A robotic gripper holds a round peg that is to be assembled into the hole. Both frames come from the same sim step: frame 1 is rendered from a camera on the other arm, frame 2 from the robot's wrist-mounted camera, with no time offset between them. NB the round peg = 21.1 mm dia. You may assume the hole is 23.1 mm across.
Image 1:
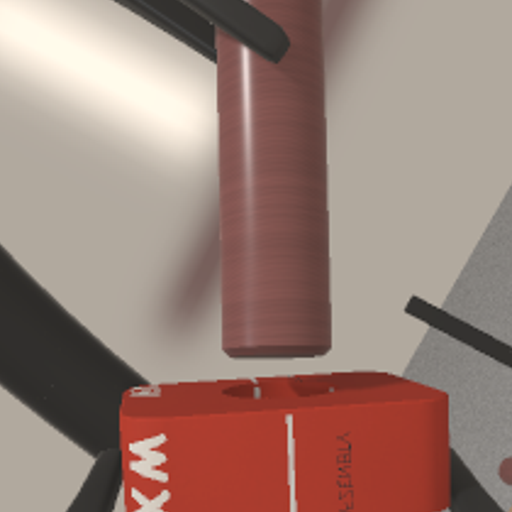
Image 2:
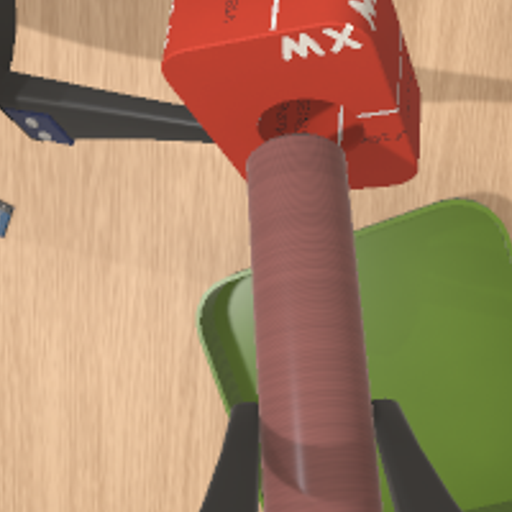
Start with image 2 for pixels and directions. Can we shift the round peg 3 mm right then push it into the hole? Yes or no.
No. Tilt the round peg's back end 9° left, pivoting on its leading end. Then make that move, and guide it straight in.
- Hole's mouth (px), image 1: (280, 389)
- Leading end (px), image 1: (277, 356)
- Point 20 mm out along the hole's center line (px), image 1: (276, 286)
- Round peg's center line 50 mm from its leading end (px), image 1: (271, 99)
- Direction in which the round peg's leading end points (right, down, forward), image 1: [0.02, 1.00, -0.05]
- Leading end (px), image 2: (295, 157)
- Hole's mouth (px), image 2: (310, 131)
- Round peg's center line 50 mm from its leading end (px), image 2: (313, 387)
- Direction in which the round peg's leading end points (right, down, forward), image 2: [-0.05, -0.94, 0.34]
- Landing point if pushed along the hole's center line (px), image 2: (298, 130)
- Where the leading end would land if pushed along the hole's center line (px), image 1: (278, 391)

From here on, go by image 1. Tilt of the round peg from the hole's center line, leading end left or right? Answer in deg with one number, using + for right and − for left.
-1
